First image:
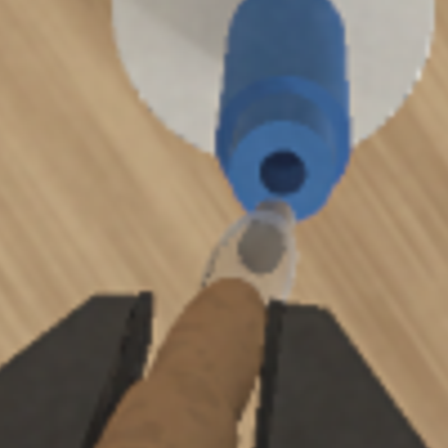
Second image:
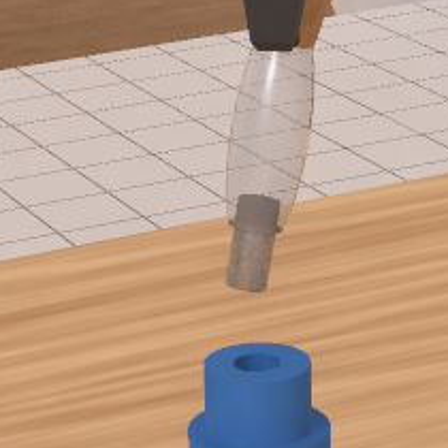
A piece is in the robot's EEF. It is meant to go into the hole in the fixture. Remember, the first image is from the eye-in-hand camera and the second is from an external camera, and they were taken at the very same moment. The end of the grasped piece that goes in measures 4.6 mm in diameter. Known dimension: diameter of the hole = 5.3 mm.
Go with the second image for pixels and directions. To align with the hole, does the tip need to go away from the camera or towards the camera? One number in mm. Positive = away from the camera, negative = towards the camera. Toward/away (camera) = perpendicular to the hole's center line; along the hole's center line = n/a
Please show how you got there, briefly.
The second image: tip at (245, 286), hole at (257, 362)
The first image: tip at (273, 220), hole at (282, 173)
Let g be the gap along the axis, d the offset away from the second image's camera, and s the offset to the right in the second image
s ≈ -1.0 mm
In the second image it looks 8.3 mm out along the axis: 0.92 g + 0.38 d = 8.3
In the first image it looks -0.8 mm across the axis (right is positive): -0.99 d - 0.14 s = -0.8
Solving: g = 8.6 mm, d = 0.9 mm
Answer: -0.9

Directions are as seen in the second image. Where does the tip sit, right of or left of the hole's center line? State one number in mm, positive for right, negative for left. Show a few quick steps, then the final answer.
Tip at (245, 286), hole at (257, 362)
Gap along the axis ≈ 8.6 mm
Pushed straight in, it lands at (248, 359)
Its miss has a component of 9.0 px left
Scale that way ≈ 9.11 px/mm
Offset = 9.0 / 9.11 = 1.0 mm
Answer: -1.0

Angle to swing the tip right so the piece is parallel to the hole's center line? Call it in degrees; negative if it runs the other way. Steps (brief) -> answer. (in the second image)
Tip at (245, 286)
20 mm back along its center line: (274, 106)
If it were straight, that would be at (240, 109)
The difference has a component of 34.3 px right
At about 9.45 px/mm, that's 34.3 / 9.45 = 3.6 mm
Its rear end leans asin(3.6 / 20) = 10° that way, so its tip points left
Answer: 10

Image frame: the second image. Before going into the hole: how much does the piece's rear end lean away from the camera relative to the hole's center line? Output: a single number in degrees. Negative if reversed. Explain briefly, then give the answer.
If it were straight, the piece would be seen about 69° from end-on
It's seen about 76° from end-on
Its rear end leans 76 - 69 = 7° away from the camera, so its tip points towards the camera
Answer: 7
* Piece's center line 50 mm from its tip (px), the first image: (182, 422)
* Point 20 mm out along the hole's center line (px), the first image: (280, 265)
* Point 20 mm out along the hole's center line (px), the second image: (252, 189)
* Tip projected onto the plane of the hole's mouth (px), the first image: (275, 182)

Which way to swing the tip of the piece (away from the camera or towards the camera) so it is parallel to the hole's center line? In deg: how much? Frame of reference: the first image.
Towards, 10°

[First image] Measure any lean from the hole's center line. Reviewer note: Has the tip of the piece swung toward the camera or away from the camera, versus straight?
The tip has swung 10° away from the camera.
